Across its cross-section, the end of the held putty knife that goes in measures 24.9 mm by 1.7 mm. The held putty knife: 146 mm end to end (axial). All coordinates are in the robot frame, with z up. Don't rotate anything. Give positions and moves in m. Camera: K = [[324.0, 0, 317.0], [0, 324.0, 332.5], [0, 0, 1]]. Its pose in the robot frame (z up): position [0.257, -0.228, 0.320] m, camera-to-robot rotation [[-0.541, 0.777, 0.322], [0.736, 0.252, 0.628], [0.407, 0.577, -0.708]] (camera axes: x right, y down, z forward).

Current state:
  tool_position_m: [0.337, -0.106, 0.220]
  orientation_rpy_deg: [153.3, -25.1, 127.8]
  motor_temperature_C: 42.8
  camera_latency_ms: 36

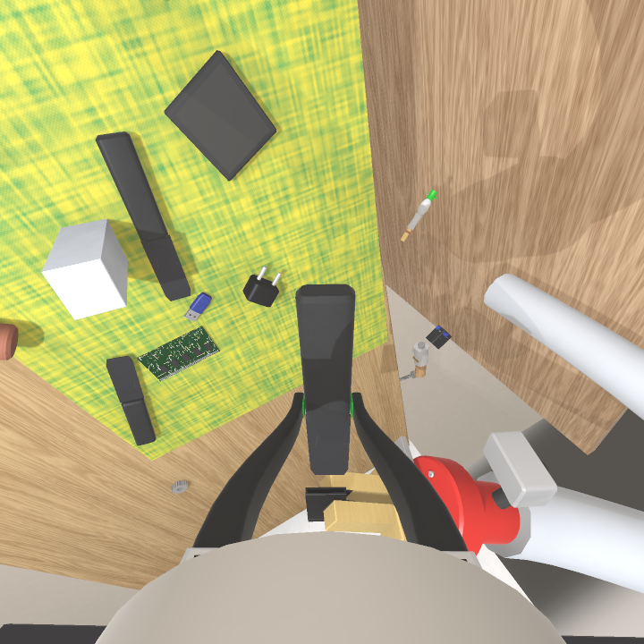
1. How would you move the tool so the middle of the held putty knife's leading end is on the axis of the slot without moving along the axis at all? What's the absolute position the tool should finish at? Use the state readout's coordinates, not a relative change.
[0.340, -0.109, 0.223]

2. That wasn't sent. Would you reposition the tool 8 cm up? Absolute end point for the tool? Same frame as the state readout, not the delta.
[0.337, -0.106, 0.300]
